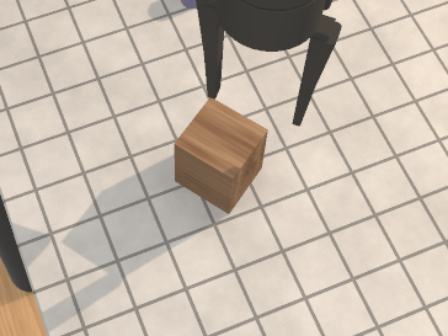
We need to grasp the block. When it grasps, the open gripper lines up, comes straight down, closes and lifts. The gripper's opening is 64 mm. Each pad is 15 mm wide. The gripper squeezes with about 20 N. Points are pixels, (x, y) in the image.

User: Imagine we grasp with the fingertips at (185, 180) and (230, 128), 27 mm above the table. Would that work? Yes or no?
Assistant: Yes
